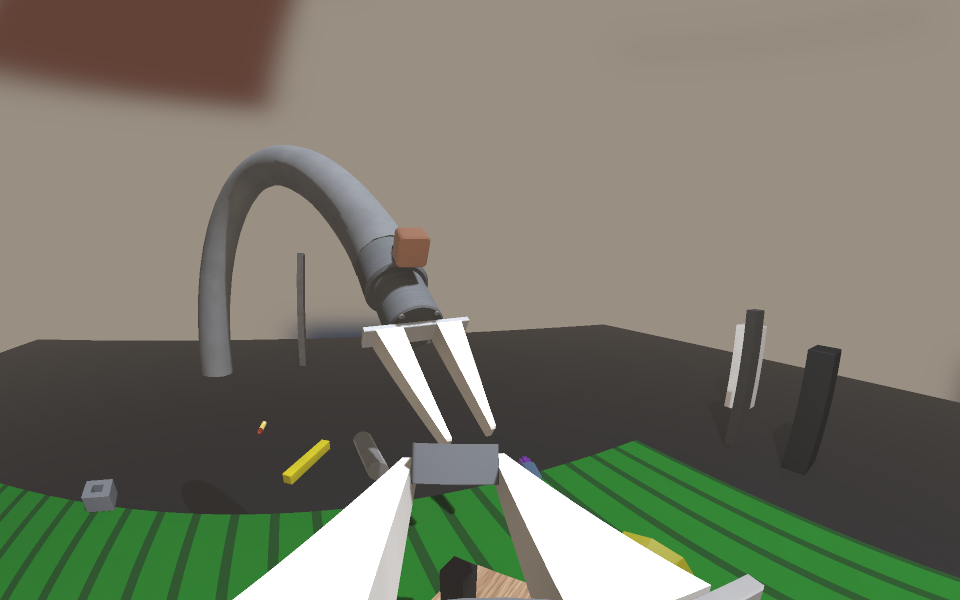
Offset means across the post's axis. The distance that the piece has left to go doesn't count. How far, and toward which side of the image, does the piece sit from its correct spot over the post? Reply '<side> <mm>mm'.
left 2.1mm
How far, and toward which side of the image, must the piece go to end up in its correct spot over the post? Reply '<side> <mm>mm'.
right 2.1mm
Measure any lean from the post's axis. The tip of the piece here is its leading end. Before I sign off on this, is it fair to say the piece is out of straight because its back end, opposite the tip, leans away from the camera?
Yes
